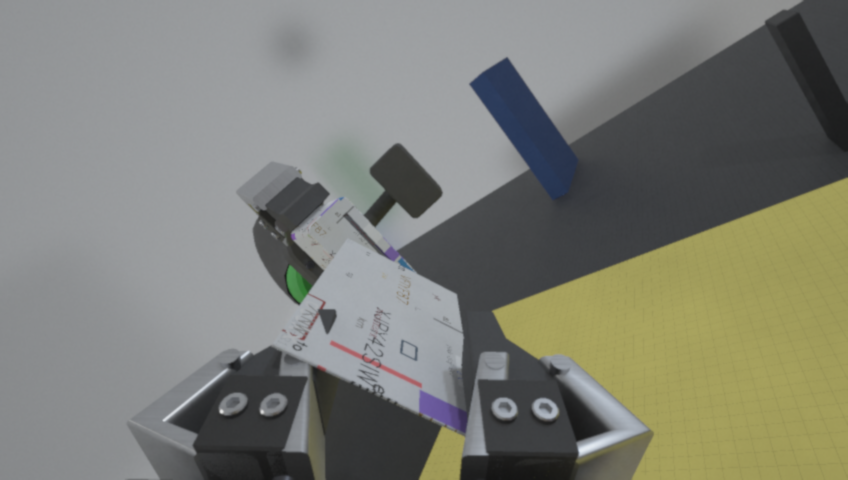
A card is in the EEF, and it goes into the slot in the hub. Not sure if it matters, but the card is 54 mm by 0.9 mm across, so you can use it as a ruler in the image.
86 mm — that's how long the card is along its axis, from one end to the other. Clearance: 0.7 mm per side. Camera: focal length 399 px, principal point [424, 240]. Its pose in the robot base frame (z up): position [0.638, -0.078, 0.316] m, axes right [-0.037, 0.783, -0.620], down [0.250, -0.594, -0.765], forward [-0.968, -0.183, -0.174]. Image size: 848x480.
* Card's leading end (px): [402, 267]
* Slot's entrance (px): [386, 258]
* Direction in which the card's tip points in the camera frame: [0.01, -0.28, 0.96]
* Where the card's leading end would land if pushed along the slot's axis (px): [394, 267]
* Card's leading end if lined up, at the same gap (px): [394, 258]
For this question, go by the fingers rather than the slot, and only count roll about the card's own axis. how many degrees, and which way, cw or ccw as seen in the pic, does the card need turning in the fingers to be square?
28° ccw
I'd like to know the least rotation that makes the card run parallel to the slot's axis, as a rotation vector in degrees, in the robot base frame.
[1, 5, 34]
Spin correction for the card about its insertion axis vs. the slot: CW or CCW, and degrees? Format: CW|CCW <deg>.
CW 20
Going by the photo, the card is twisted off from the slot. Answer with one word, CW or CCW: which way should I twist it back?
CW
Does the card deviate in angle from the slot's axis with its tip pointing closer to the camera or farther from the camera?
Farther
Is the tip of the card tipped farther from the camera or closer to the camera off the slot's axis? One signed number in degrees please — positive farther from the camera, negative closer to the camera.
29
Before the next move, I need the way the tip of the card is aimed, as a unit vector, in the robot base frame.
[-1.00, 0.00, 0.04]
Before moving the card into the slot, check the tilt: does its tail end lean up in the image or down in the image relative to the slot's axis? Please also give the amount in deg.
Down, 20°
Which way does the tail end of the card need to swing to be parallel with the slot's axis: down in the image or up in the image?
Up
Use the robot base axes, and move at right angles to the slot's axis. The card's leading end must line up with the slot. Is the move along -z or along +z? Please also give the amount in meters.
+z, 0.0055 m
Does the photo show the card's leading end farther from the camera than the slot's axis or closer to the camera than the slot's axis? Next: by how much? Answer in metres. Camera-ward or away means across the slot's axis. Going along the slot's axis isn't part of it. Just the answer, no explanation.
Farther, 0.0041 m
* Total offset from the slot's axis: 0.0056 m
